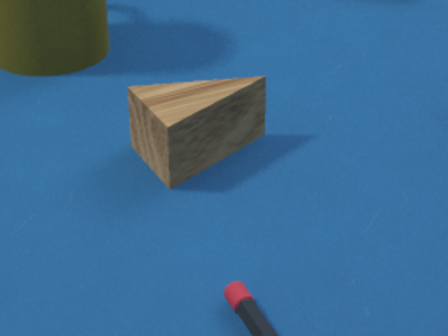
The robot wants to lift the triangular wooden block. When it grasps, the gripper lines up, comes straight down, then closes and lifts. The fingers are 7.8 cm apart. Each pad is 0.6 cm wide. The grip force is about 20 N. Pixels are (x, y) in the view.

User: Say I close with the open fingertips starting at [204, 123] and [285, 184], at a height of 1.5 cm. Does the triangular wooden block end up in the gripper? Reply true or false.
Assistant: false
